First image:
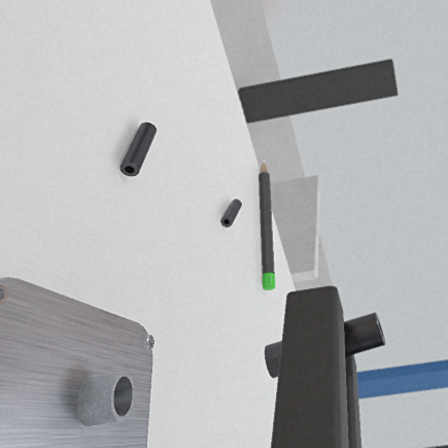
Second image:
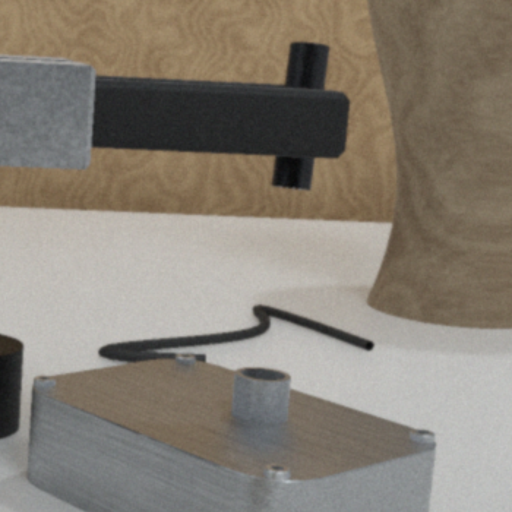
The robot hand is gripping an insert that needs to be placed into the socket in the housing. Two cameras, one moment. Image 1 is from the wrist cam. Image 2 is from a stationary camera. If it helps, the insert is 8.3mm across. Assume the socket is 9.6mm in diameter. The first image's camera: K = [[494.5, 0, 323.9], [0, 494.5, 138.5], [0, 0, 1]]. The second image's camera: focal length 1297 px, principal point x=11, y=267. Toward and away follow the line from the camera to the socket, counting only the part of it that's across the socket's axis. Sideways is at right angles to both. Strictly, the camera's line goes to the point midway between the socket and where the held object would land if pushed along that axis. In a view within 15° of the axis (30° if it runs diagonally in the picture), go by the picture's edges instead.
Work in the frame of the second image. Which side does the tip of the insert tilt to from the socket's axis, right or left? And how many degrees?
2° left
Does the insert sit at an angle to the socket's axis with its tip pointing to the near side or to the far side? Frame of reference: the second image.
near side
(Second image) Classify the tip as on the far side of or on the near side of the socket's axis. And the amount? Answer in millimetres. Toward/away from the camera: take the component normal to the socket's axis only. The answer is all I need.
2.6 mm to the far side
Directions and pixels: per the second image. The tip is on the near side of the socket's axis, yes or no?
no
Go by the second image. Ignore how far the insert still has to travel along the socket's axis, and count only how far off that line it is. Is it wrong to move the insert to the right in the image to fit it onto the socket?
Yes
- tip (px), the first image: x=270, y=361
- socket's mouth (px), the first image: x=123, y=396
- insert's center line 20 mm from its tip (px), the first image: x=342, y=339
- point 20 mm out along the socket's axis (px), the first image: x=195, y=386
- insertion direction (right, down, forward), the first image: [-0.98, 0.18, 0.09]
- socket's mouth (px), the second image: x=262, y=374
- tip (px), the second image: x=290, y=188
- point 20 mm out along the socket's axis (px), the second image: x=270, y=283
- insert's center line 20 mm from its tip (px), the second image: x=303, y=94
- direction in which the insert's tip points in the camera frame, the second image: [-0.12, 0.99, 0.06]
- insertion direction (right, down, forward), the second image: [-0.05, 0.98, 0.18]
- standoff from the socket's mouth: 40.5 mm
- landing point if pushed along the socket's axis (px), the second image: x=274, y=372
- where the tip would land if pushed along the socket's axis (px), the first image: x=124, y=381
